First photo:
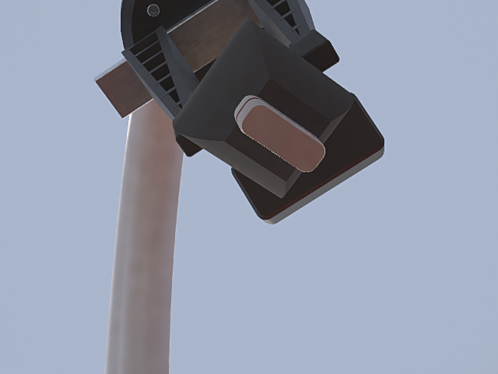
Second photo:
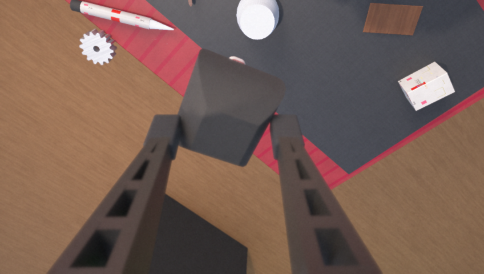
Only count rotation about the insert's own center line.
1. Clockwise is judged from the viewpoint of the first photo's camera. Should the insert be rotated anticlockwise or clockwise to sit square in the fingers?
clockwise
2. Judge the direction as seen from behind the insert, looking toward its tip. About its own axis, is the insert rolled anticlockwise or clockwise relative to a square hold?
clockwise
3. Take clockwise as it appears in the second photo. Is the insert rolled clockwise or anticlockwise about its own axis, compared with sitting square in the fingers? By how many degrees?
22 deg clockwise
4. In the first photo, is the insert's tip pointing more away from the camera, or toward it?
toward
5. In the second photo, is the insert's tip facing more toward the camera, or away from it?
away
